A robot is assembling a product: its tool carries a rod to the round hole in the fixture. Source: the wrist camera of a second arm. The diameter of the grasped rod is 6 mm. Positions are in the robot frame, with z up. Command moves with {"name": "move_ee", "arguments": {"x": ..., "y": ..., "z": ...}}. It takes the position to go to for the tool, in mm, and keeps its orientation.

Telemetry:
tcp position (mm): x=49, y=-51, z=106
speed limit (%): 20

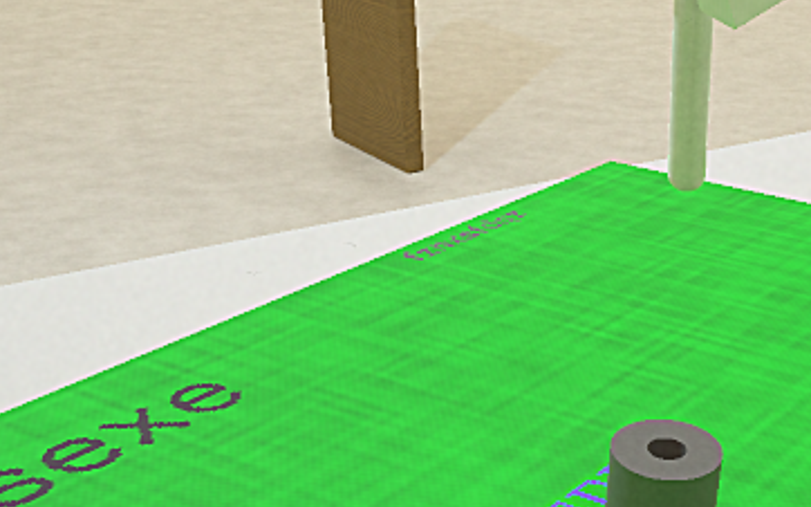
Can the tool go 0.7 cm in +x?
{"name": "move_ee", "arguments": {"x": 56, "y": -51, "z": 106}}
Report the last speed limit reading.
20%
